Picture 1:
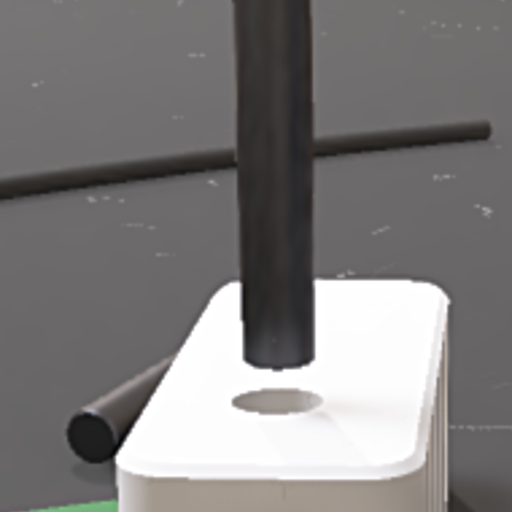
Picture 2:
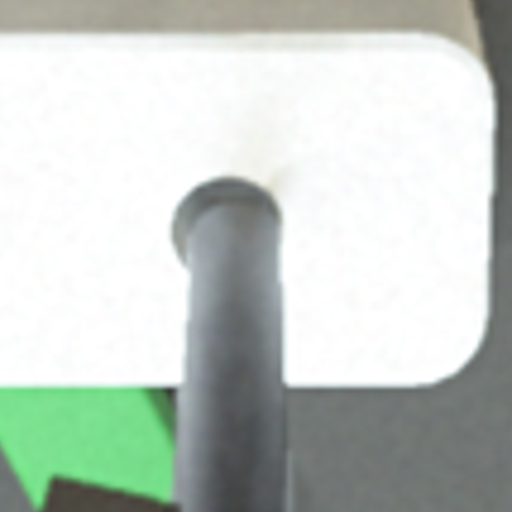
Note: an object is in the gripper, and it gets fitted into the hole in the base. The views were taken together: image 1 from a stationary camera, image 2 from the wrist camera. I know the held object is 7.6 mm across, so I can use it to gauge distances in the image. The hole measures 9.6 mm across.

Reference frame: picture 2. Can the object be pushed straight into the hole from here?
No. Move the object 0.08 cm left. Then guide it straight in.
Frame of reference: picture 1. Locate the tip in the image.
[279, 361]
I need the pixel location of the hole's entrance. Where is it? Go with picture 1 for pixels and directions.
[276, 400]
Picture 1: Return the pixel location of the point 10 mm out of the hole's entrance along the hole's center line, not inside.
[275, 305]
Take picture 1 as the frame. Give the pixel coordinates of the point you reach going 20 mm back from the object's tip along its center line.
[275, 165]
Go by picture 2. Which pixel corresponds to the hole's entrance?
[227, 232]
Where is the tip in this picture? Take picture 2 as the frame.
[236, 246]
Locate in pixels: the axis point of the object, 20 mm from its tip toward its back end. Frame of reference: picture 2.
[234, 343]
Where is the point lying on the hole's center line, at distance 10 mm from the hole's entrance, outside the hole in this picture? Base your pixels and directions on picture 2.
[225, 277]
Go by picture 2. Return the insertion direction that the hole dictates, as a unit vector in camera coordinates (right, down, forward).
[0.01, -0.46, 0.89]
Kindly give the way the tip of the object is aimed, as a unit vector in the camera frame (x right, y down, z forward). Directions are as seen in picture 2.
[0.01, -0.46, 0.89]
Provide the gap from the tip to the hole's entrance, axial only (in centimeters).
0.44
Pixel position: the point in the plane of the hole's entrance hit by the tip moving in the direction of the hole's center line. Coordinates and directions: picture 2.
[237, 227]
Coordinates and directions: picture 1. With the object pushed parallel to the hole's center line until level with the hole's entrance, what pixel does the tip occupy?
[280, 403]
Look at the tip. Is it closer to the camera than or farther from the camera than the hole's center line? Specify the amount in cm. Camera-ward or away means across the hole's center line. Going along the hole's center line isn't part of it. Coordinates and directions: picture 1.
0.09 cm closer
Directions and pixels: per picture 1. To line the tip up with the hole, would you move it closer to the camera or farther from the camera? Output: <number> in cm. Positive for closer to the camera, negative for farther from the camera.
-0.09
